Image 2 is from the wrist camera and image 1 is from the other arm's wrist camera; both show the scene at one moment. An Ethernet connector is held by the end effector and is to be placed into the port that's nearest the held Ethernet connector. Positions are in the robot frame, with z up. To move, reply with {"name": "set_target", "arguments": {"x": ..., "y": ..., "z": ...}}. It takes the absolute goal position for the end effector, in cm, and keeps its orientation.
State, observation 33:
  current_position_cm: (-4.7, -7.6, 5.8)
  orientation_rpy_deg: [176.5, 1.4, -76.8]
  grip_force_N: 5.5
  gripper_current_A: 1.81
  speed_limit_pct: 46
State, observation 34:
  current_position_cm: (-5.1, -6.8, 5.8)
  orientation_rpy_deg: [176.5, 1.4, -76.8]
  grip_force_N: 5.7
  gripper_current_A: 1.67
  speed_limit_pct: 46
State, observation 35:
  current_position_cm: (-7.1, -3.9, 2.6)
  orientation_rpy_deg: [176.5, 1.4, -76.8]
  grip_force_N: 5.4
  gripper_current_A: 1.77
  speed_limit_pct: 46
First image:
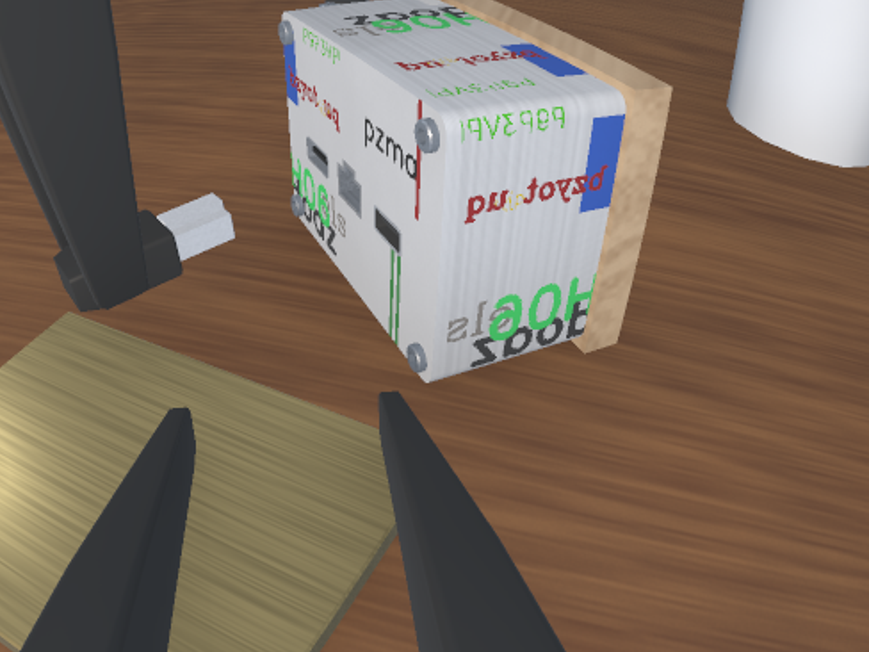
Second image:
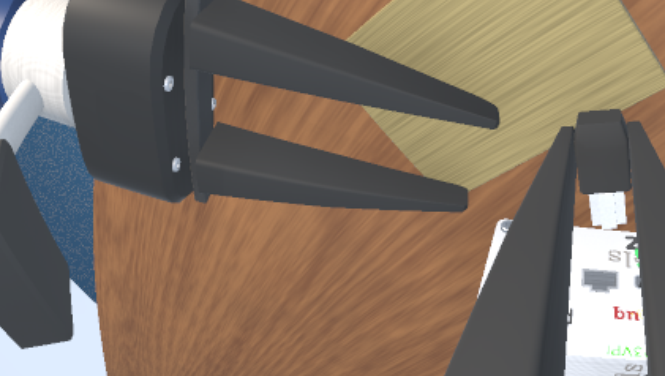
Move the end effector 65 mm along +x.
{"name": "set_target", "arguments": {"x": -0.6, "y": -3.9, "z": 2.6}}

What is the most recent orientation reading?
[176.5, 1.4, -76.8]
